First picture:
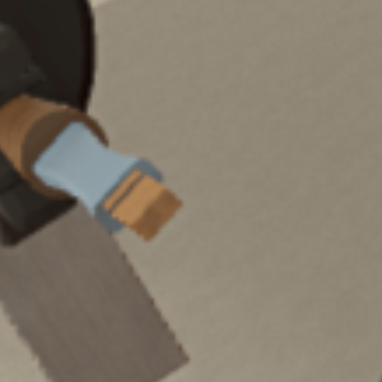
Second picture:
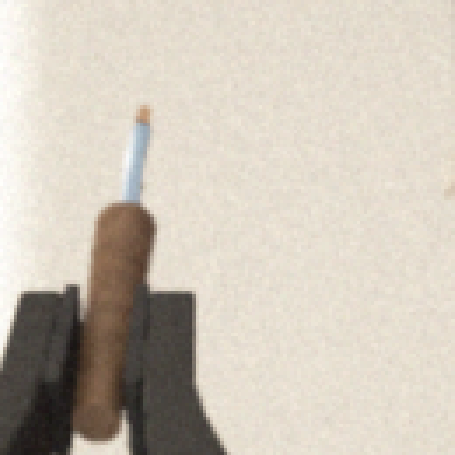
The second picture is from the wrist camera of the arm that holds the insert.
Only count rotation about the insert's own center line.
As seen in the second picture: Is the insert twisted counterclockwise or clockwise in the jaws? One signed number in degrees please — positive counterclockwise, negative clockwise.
-15.9
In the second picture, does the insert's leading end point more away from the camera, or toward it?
Away
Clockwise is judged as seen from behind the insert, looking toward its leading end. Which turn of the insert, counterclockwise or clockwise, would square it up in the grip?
Counterclockwise
